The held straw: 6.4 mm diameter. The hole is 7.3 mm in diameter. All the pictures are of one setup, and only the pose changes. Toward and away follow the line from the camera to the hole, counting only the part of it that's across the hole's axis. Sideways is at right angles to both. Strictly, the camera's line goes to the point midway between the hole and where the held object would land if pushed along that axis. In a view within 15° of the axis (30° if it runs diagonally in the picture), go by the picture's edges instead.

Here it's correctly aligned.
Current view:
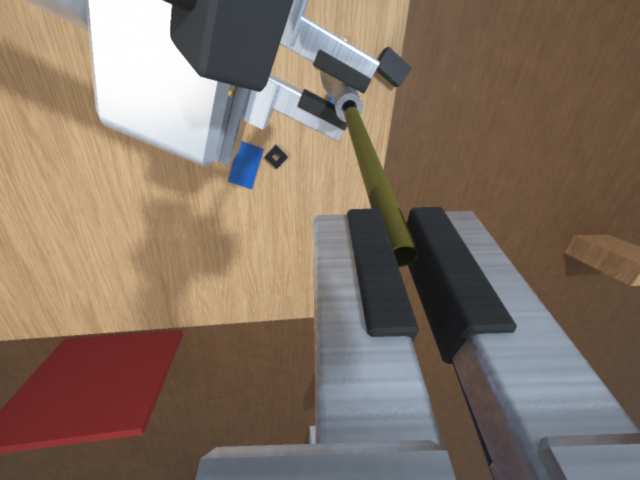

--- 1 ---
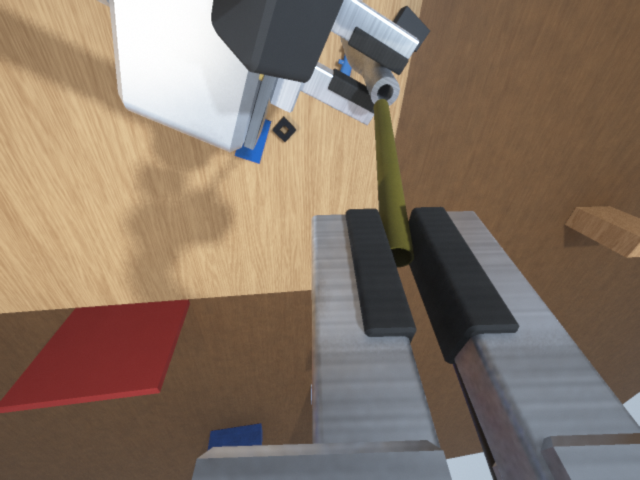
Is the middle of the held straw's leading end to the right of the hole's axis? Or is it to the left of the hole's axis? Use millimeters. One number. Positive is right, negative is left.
-4

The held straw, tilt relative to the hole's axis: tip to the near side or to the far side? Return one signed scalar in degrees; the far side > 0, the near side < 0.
8

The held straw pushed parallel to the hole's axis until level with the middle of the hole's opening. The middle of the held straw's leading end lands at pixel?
[377, 98]
